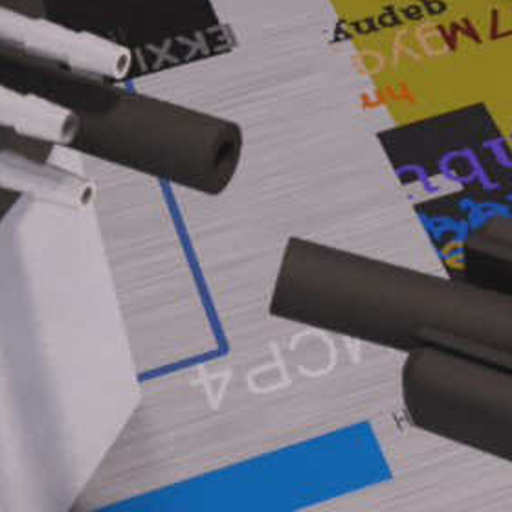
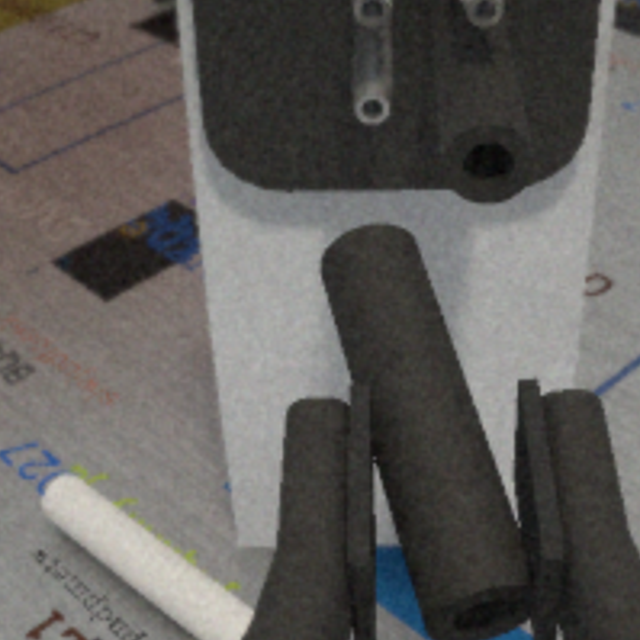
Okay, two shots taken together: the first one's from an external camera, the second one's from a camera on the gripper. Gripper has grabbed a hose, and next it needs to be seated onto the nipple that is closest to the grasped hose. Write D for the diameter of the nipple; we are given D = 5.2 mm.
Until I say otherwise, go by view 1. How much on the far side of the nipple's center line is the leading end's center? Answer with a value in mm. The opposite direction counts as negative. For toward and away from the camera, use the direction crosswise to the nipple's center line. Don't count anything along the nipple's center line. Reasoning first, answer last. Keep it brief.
View 1: leading end at (279, 274), nipple at (86, 196)
View 2: leading end at (368, 257), nipple at (372, 109)
Let g be the gap along the axis, d the offset away from view 1's camera, and s the offset downward in view 1
s ≈ 1.5 mm
In view 1 it looks 25.5 mm out along the axis: 0.88 g + 0.47 d = 25.5
In view 2 it looks -0.4 mm across the axis (right is positive): 0.58 d - 0.82 s = -0.4
Solving: g = 28.2 mm, d = 1.4 mm
Final answer: 1.4
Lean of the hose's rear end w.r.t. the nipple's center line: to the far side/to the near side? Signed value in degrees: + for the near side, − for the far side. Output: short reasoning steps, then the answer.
If it were straight, the hose would be seen about 70° from end-on
It's seen about 88° from end-on
Its rear end leans 88 - 70 = 18° to the far side, so its leading end points to the near side
Final answer: -18
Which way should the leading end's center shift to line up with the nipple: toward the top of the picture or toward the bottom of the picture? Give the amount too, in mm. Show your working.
Leading end at (279, 274), nipple at (86, 196)
Gap along the axis ≈ 28.1 mm
Pushed straight on, it lands at (87, 209)
Its miss has a component of 11.9 px toward the bottom of the picture
Scale that way ≈ 7.77 px/mm
Offset = 11.9 / 7.77 = 1.5 mm
Final answer: Up, 1.5 mm
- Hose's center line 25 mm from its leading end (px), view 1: (474, 328)
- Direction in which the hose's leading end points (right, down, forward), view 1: [-0.96, -0.26, 0.03]
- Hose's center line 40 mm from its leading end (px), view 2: (484, 611)
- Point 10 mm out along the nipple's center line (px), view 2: (372, 150)
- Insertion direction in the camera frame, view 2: [-0.06, -0.69, 0.73]
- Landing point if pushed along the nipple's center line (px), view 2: (369, 125)
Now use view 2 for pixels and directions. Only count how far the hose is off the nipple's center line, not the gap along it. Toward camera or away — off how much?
2.1 mm away from the camera.
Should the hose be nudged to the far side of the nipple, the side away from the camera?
No
